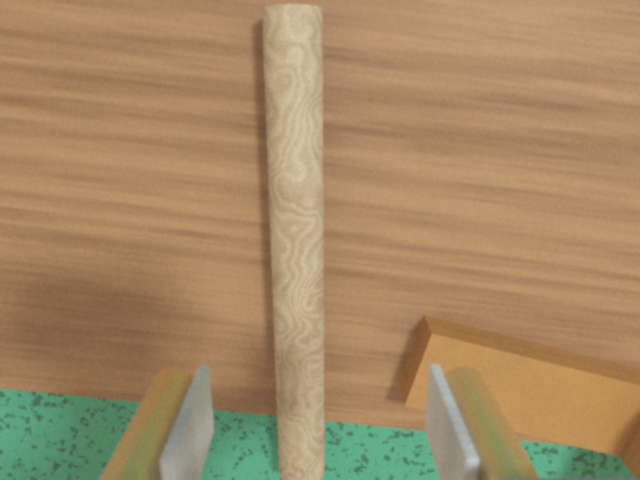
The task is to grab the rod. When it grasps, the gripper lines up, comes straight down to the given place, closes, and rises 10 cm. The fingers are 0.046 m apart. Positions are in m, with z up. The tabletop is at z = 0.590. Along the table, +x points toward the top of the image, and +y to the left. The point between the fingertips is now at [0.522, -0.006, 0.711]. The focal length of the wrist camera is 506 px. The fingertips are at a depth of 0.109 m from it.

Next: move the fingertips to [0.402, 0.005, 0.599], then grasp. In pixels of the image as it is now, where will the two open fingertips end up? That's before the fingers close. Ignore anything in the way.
[252, 467] and [344, 467]

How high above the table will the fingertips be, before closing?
0.009 m

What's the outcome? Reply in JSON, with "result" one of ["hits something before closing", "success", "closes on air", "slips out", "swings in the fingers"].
{"result": "success"}
